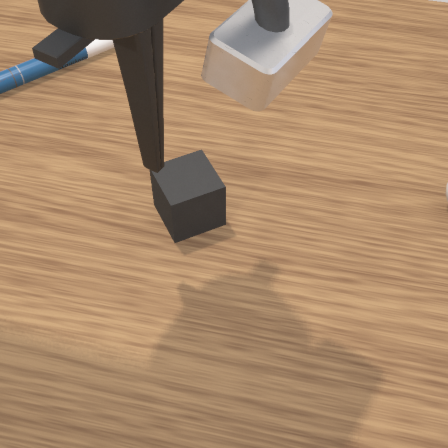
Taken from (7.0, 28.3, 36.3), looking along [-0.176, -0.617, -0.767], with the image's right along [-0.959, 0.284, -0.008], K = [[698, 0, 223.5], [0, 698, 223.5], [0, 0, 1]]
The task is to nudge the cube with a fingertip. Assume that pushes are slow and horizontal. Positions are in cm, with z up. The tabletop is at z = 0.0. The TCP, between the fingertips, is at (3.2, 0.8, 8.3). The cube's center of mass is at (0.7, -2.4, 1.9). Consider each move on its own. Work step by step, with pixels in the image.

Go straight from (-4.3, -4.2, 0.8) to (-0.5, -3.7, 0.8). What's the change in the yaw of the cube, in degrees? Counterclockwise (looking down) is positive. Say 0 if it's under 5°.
Center of mass: (188, 196)
Path: (251, 172) to (201, 189)
Looking along the push, its line passes 1.1 cm right of the center of mass.
Pushing on the right turns it counterclockwise.
Answer: 17

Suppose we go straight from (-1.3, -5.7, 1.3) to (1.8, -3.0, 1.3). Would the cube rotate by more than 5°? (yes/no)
Center of mass: (188, 196)
Path: (204, 161) to (170, 197)
Looking along the push, its line passes 1.2 cm right of the center of mass.
Pushing on the right turns it counterclockwise.
Answer: yes
